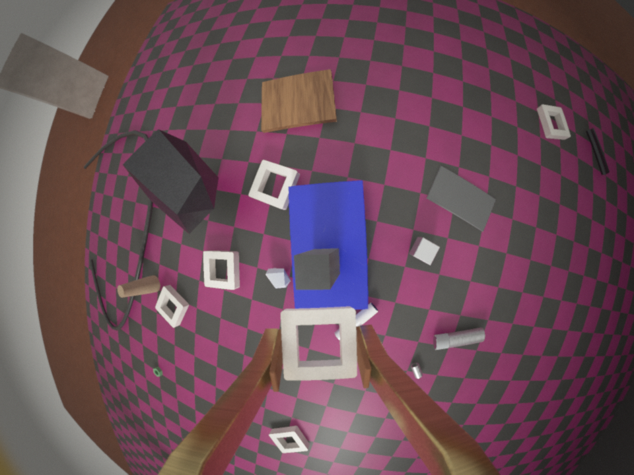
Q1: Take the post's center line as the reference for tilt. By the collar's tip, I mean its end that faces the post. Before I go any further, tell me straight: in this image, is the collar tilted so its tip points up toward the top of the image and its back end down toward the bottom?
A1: No
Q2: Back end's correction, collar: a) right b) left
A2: b
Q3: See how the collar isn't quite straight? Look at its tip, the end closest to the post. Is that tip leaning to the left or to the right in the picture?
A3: Left
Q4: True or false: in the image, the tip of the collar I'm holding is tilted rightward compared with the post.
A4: False
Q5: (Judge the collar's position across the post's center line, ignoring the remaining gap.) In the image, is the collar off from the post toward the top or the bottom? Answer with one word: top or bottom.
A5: bottom
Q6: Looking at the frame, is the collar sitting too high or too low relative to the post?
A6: Too low
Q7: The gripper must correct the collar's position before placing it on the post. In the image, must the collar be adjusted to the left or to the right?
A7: To the left
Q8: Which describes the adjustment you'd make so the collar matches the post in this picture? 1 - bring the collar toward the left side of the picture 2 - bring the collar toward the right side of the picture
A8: 1
